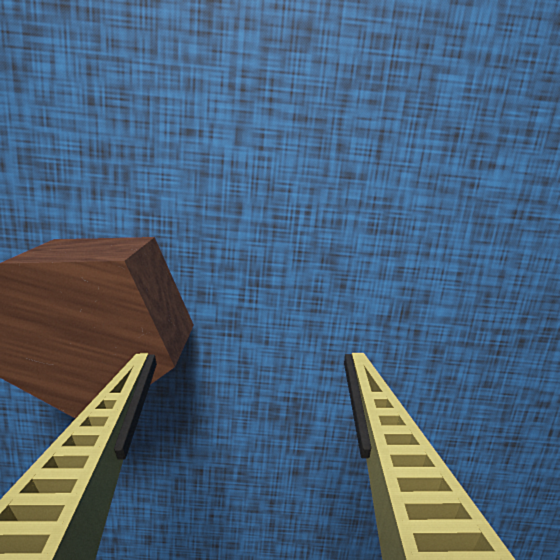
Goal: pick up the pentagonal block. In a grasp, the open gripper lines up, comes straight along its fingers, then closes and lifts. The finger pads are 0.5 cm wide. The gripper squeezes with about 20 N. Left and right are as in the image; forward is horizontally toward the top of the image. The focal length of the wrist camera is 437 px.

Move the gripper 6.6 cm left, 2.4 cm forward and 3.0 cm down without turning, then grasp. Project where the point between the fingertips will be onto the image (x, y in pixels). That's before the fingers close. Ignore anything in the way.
(86, 267)

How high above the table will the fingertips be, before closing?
2.3 cm

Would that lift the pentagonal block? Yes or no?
Yes

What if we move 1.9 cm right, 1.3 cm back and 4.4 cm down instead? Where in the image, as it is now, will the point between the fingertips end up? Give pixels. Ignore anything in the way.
(298, 336)

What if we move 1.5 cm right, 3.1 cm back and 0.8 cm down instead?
(293, 420)

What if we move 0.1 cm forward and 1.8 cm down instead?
(253, 334)

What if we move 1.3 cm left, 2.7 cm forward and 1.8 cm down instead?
(216, 268)

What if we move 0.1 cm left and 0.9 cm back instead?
(247, 380)

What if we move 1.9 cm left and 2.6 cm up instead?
(179, 400)
